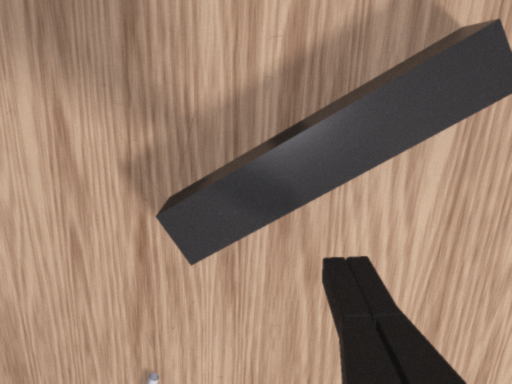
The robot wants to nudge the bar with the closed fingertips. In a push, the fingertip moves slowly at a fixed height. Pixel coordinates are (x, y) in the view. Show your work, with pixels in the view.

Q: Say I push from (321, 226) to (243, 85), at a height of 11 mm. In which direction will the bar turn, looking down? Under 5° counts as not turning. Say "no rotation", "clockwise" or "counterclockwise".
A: Center of mass: (323, 149)
Looking along the push, its line passes 17 mm left of the center of mass.
Pushing on the left turns it clockwise.
Answer: clockwise
